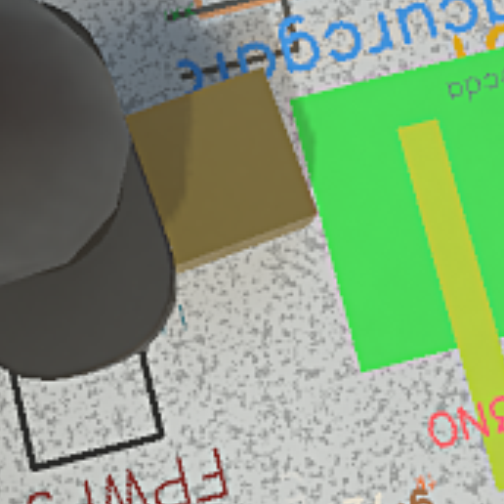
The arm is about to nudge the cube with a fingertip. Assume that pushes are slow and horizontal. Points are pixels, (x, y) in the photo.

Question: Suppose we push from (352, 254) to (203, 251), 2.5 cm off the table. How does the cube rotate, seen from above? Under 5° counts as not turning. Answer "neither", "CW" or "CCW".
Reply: CW
